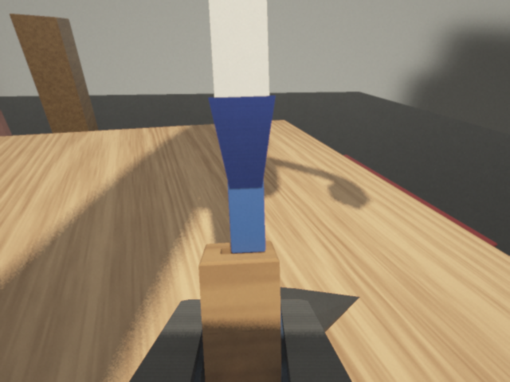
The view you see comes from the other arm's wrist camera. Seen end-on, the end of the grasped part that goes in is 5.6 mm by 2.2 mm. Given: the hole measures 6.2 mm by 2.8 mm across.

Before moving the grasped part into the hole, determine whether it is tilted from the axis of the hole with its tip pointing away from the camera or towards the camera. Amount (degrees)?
1.1° away

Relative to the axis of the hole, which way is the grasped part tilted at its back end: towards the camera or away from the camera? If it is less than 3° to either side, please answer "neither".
neither

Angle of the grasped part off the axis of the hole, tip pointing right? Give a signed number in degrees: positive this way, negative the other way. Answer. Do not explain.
+0.6

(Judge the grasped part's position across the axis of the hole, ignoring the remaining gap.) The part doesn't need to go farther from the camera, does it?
Yes, it does.

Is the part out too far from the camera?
No
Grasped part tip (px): (248, 249)
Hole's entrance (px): (239, 250)
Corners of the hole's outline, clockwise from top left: (221, 248), (256, 246), (258, 252), (220, 254)
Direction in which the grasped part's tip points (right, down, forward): [0.04, 0.99, 0.15]

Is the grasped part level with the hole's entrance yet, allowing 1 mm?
Yes
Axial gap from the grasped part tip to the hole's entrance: 0.4 mm
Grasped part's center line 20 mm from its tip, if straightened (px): (244, 126)
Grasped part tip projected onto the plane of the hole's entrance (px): (248, 251)
